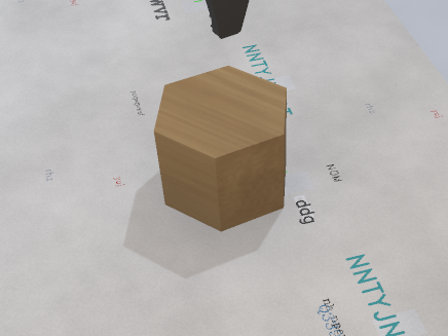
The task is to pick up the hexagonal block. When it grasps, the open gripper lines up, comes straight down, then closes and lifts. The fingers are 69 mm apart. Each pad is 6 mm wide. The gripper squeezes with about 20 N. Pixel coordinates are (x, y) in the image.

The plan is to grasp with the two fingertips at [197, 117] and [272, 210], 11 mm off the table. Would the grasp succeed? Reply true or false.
true
